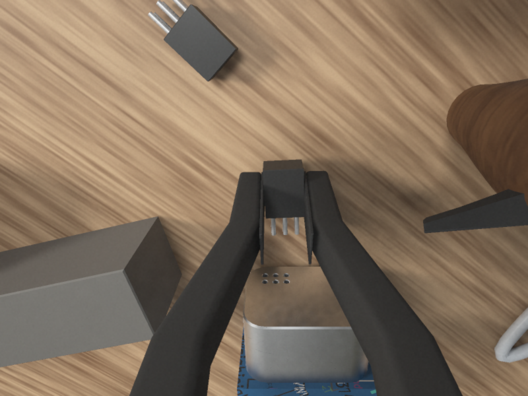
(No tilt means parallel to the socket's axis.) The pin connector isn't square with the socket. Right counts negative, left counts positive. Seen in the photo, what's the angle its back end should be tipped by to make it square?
-2°

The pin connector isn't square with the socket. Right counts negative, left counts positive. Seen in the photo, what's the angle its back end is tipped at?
2°

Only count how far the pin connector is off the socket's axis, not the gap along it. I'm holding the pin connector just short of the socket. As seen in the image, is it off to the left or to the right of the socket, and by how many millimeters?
To the right, 4.6 mm

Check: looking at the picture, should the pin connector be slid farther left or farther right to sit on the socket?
Farther left

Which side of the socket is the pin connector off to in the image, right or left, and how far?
Right, 4.6 mm

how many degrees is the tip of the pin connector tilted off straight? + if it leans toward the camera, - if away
-2°

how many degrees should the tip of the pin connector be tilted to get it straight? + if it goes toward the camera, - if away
+2°
